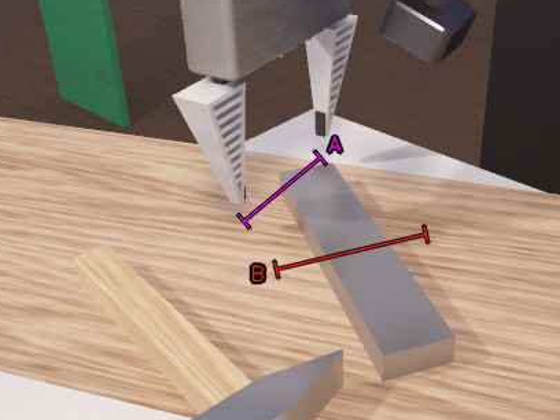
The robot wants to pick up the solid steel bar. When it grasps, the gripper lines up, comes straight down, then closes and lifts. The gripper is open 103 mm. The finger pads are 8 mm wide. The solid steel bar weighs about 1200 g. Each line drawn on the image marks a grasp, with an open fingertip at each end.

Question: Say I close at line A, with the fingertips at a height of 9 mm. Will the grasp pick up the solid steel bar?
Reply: No.
